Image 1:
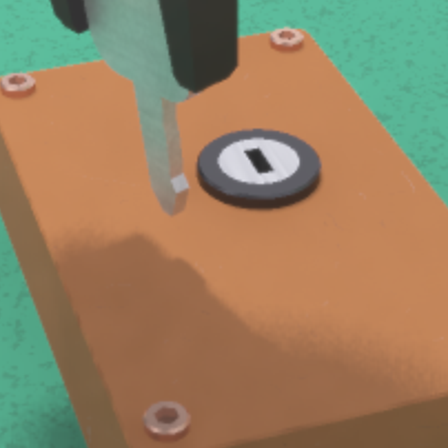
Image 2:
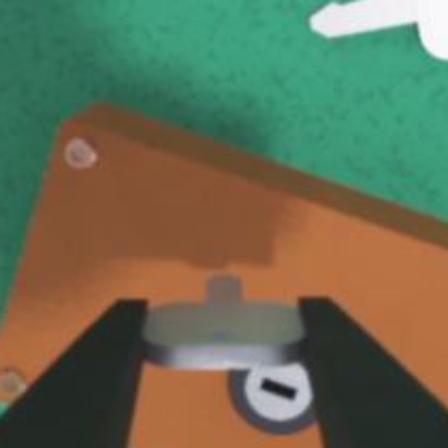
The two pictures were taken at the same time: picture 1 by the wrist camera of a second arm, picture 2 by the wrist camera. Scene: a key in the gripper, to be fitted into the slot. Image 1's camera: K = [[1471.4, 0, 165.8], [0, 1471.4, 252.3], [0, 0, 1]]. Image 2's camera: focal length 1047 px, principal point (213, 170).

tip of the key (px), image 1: (174, 210)
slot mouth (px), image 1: (258, 161)
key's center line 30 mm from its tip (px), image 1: (142, 16)
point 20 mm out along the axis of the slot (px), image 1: (261, 47)
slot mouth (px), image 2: (278, 389)
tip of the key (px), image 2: (222, 279)
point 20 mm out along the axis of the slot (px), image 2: (271, 437)
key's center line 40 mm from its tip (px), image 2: (223, 349)
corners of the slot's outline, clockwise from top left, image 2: (263, 376), (298, 389), (293, 401), (259, 389)
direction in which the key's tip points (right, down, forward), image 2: [0.01, -0.14, 0.99]
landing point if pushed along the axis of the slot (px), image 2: (226, 269)
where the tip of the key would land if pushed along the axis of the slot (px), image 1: (174, 245)

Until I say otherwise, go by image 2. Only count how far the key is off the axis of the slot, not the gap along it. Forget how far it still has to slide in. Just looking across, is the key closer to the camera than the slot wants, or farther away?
closer

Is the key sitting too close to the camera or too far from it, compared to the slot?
Too close

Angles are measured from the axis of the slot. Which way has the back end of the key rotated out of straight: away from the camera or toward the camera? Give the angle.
Toward the camera, 5°

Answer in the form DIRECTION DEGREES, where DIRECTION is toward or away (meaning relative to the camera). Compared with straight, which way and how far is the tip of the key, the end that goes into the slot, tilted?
away 5

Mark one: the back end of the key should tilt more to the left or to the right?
left

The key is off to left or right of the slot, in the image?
Left

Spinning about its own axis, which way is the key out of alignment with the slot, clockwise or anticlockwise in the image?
It's out anticlockwise.
